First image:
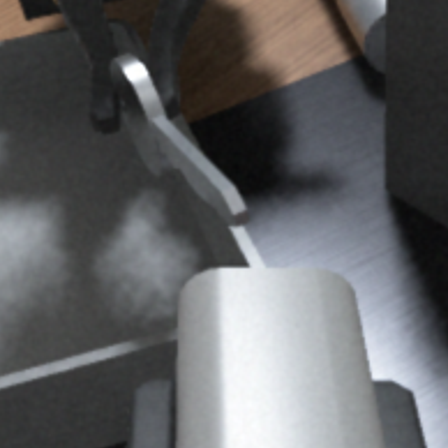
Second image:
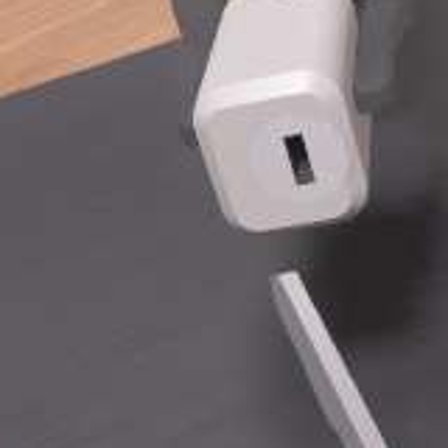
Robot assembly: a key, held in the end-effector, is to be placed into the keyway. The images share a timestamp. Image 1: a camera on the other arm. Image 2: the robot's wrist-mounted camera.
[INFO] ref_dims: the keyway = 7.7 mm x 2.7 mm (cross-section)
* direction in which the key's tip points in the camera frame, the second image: [-0.34, -0.56, 0.76]
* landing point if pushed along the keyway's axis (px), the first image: [250, 345]
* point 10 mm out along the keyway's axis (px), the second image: [293, 198]
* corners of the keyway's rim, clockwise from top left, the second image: [282, 136], [302, 133], [316, 182], [297, 186]
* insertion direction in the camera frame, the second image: [0.05, -0.50, 0.87]

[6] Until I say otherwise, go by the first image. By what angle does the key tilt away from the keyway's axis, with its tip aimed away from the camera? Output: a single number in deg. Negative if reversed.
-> -10

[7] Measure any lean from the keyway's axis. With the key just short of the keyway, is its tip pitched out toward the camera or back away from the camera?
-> Out toward the camera
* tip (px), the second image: [279, 280]
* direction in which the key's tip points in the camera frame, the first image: [0.35, 0.26, -0.90]

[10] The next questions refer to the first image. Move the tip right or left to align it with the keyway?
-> left
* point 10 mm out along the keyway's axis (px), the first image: [238, 277]
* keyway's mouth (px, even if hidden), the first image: [241, 332]
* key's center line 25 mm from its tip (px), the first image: [181, 155]
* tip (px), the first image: [241, 218]
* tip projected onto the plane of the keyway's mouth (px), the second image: [294, 174]
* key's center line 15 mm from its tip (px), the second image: [322, 367]

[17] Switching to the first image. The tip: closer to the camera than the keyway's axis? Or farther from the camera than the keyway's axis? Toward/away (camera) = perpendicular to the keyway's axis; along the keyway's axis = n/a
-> farther
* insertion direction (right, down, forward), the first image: [0.00, 0.47, -0.88]
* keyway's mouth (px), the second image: [299, 159]

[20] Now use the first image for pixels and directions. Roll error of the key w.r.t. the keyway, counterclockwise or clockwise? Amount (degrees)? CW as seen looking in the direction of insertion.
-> 13 deg clockwise

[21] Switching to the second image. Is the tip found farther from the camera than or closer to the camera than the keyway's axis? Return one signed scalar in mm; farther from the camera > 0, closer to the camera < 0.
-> 2.4

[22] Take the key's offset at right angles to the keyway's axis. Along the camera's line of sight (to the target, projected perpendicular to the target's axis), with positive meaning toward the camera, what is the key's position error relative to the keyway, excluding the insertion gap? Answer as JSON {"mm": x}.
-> {"mm": -2.4}
